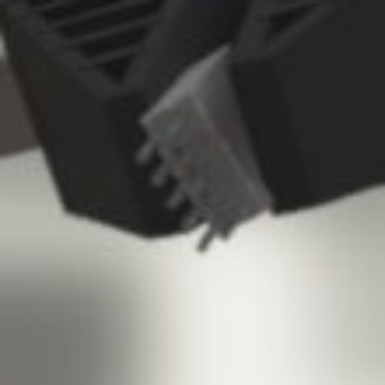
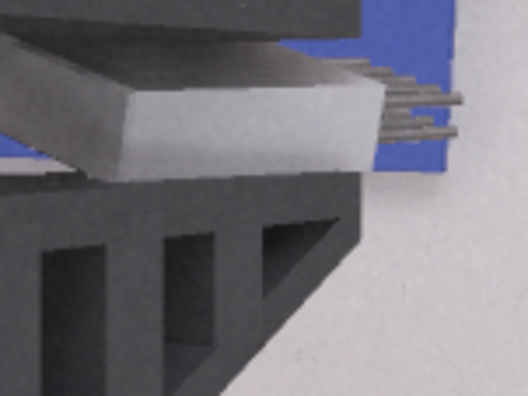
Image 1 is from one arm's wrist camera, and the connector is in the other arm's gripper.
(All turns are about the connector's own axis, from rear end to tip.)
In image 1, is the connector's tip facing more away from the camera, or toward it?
toward

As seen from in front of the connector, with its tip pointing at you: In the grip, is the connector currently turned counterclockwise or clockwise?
counterclockwise

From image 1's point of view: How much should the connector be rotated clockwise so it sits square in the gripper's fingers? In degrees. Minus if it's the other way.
16
